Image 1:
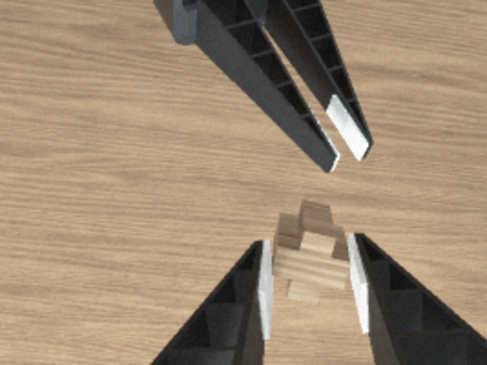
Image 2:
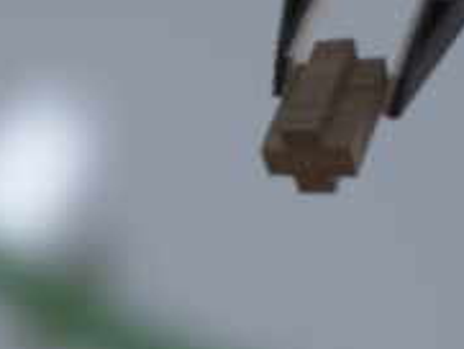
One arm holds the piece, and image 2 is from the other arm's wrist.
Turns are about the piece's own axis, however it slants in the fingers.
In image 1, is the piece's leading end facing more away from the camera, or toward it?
Away
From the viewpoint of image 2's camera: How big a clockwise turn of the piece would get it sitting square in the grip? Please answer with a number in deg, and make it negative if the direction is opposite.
+18
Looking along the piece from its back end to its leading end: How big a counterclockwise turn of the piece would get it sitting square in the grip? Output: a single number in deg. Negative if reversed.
+18
